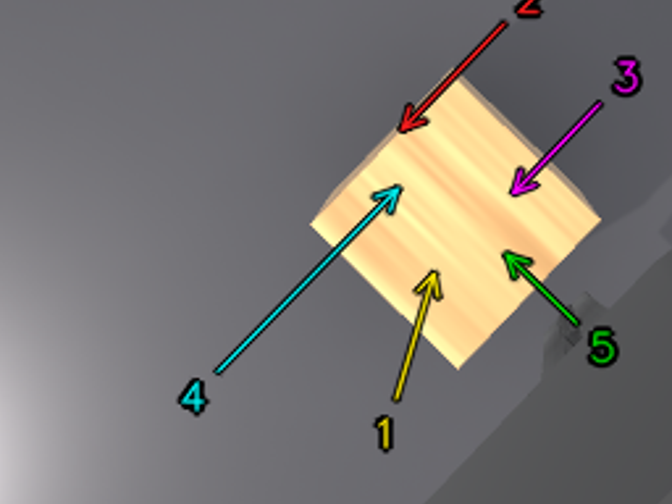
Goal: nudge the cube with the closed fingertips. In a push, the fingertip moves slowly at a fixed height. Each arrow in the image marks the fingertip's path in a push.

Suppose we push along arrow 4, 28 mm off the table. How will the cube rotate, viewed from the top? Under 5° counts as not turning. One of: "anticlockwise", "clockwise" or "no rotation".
clockwise
